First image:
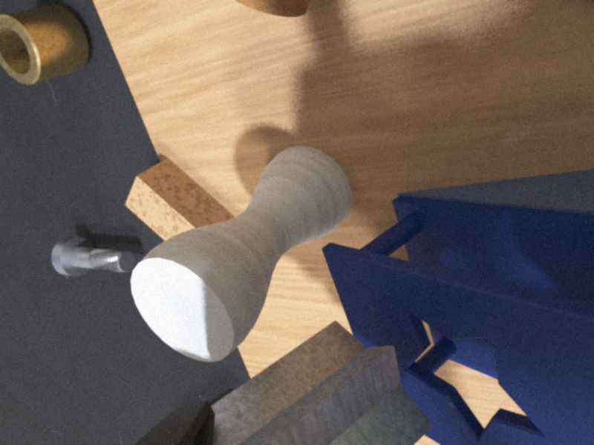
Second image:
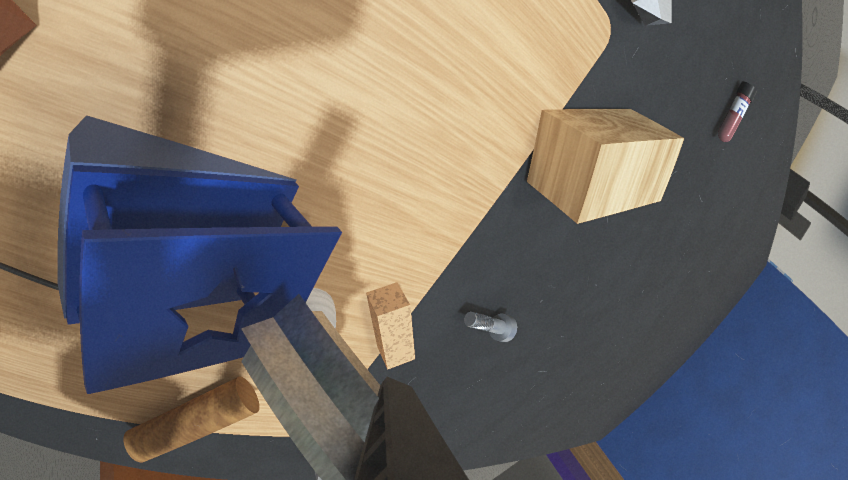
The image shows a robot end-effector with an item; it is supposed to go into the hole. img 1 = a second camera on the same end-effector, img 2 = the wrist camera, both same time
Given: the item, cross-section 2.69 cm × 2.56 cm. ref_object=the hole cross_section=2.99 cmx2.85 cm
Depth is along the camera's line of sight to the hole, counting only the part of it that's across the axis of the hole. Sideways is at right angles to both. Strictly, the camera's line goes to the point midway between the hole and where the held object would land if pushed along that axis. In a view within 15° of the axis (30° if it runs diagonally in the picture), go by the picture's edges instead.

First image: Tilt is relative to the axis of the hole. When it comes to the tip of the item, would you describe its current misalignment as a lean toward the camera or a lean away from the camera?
Away
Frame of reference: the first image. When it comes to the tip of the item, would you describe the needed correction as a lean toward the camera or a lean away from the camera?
Toward
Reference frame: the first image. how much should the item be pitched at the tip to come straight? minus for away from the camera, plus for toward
+3°
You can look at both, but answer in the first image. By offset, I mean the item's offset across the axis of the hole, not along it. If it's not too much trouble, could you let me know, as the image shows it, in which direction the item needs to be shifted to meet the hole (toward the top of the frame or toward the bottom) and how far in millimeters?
Toward the bottom of the frame, 10.2 mm
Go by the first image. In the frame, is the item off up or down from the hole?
up
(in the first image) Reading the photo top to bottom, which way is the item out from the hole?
Toward the top
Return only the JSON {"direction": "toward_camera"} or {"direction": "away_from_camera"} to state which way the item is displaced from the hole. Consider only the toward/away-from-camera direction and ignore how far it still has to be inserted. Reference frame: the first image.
{"direction": "away_from_camera"}
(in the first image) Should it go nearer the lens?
Yes
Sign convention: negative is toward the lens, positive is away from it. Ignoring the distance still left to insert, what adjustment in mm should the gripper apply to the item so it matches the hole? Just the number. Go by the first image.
-9.5
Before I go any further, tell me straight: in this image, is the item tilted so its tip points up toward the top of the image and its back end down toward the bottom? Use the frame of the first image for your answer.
No
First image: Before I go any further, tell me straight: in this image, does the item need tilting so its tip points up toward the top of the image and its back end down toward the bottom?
Yes
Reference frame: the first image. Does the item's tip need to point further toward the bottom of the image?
No
